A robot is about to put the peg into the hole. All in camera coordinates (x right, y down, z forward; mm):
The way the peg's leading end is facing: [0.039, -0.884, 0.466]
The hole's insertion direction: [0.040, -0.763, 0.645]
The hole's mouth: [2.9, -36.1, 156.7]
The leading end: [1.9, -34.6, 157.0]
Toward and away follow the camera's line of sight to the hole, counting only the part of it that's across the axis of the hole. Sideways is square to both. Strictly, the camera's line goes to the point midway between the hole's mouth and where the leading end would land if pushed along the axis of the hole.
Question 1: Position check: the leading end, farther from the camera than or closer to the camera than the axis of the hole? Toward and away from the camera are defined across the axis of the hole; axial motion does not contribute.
Farther
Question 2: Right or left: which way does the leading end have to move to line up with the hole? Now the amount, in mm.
1 mm right
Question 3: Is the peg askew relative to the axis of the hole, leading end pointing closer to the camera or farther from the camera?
Closer
